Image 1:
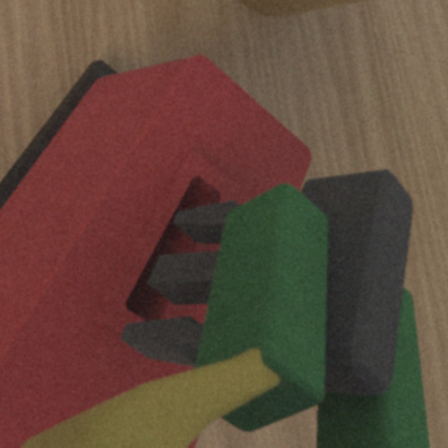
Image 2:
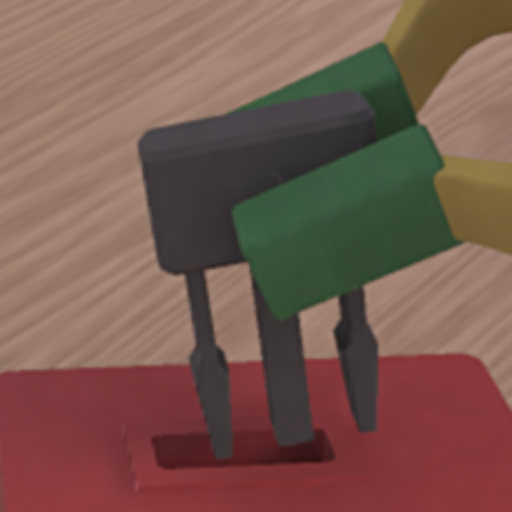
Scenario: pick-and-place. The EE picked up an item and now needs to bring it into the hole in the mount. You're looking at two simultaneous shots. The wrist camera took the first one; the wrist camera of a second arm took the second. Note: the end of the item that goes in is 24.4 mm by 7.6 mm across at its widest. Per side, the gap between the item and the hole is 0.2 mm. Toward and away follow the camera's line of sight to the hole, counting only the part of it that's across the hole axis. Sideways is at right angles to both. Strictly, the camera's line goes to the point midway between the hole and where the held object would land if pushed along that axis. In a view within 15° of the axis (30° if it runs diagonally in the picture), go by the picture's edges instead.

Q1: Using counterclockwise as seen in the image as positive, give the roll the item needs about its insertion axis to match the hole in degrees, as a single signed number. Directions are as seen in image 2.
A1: 3

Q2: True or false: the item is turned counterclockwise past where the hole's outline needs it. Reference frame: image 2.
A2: False

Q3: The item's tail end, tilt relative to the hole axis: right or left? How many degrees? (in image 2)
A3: 13° left

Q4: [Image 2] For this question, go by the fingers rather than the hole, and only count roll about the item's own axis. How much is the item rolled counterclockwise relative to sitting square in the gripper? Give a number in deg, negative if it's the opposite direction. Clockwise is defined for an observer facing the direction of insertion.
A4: 1

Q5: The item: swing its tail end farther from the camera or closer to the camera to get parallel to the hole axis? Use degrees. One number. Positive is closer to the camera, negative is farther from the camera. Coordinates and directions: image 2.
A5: 4

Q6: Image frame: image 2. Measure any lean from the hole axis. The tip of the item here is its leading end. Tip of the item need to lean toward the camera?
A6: No
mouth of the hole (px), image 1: (177, 245)
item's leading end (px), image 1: (164, 280)
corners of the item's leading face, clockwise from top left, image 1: (178, 210), (202, 232), (149, 359), (119, 338)
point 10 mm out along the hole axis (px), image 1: (208, 249)
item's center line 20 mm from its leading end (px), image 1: (255, 275)
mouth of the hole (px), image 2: (242, 448)
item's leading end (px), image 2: (291, 431)
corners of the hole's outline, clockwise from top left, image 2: (149, 435), (324, 427), (338, 461), (158, 469)
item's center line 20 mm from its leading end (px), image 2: (275, 299)
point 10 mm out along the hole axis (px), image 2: (250, 388)
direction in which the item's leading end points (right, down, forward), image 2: [0.19, 0.84, 0.51]
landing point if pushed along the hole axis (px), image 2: (289, 450)
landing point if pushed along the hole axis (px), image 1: (155, 277)
